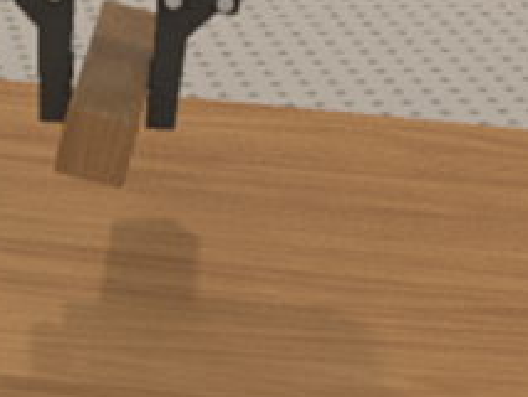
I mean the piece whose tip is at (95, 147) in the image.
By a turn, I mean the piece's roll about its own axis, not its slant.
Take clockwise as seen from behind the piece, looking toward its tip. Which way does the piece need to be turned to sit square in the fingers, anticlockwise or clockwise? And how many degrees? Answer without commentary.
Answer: 11° clockwise
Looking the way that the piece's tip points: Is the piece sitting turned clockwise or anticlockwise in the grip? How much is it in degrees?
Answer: 11° anticlockwise
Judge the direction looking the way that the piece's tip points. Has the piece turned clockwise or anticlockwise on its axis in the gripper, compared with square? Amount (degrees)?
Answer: 11° anticlockwise
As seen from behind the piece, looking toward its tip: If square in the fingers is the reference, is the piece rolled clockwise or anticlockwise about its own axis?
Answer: anticlockwise
